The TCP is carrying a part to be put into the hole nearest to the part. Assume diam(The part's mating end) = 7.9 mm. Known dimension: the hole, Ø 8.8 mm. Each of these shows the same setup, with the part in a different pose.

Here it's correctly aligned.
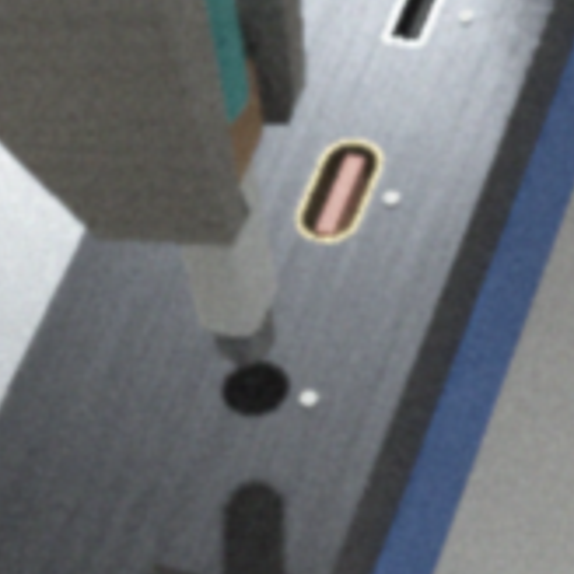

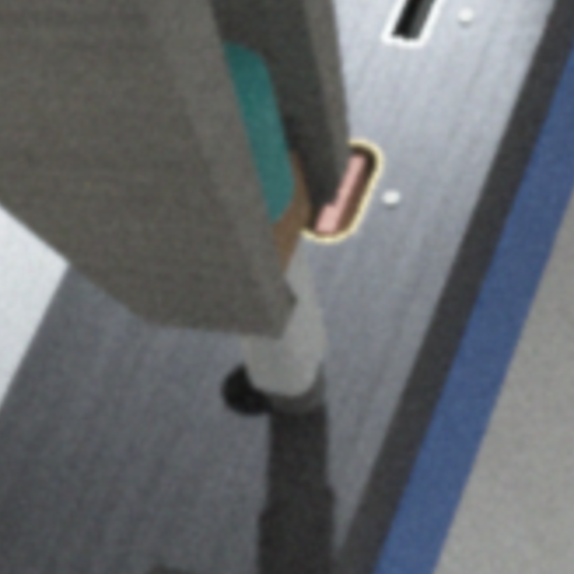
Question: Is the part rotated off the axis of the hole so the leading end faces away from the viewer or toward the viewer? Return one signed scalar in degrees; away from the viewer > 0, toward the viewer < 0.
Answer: 5

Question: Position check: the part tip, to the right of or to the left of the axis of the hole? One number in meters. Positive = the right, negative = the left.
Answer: 0.005

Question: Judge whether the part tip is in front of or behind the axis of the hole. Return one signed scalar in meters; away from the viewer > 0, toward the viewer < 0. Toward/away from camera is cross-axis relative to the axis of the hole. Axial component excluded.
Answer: -0.003

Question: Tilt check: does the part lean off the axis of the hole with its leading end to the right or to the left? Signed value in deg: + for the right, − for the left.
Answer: 3
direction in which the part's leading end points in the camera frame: [0.25, 0.42, 0.87]

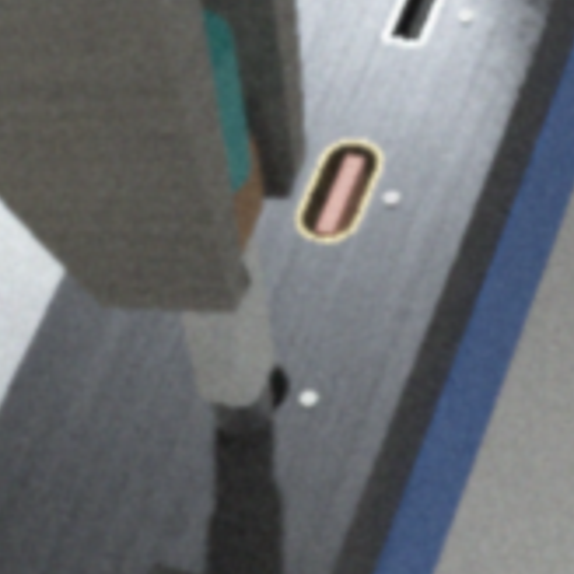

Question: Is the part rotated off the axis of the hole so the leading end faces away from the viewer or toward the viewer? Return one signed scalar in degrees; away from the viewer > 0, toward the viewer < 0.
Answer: -3

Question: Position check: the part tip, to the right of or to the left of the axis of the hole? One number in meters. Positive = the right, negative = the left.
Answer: -0.002

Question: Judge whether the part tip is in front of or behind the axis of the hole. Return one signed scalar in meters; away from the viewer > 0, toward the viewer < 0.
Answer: -0.004

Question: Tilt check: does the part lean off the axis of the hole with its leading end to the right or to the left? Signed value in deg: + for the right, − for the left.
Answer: -1
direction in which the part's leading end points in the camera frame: [0.19, 0.55, 0.81]

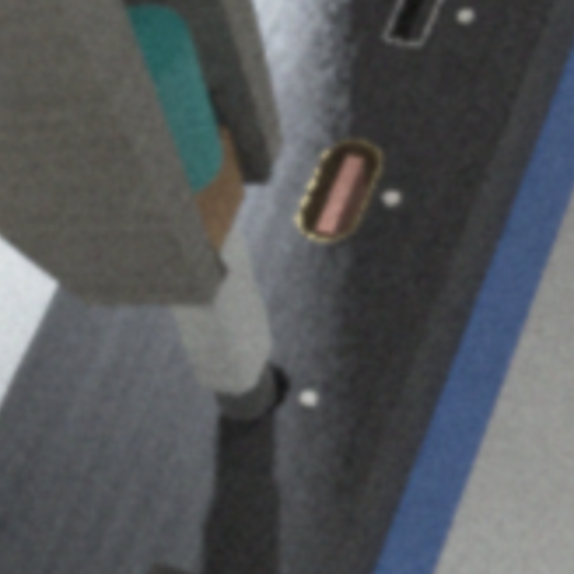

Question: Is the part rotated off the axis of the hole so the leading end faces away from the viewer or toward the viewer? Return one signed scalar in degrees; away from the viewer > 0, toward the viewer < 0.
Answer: -2

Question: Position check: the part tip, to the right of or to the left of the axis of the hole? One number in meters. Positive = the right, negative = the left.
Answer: -0.001

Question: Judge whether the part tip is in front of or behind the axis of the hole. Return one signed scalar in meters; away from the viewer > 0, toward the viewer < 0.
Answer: -0.002

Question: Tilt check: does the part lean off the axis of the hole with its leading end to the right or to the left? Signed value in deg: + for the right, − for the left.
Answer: 4
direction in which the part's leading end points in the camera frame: [0.27, 0.53, 0.81]

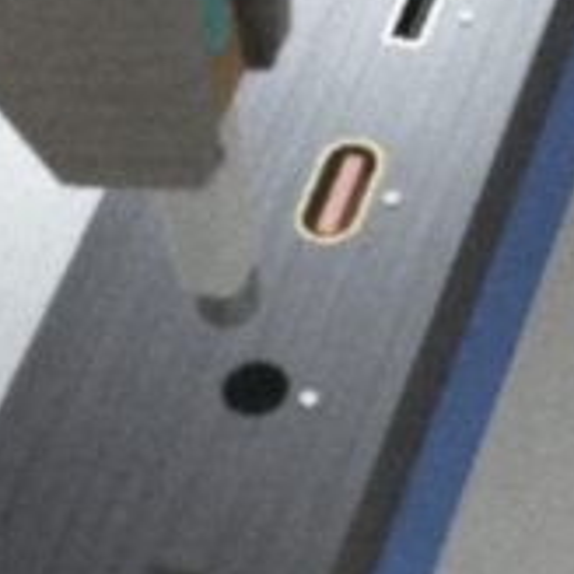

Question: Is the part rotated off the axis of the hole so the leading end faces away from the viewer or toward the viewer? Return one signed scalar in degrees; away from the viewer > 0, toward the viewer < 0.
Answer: -1

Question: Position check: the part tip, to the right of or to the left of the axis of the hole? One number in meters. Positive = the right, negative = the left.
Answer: -0.001

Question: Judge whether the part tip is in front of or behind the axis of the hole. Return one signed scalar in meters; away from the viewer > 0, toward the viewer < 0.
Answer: -0.005

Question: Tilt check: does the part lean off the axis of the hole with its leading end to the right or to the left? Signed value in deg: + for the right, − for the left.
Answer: 0
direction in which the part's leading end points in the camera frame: [0.21, 0.52, 0.83]
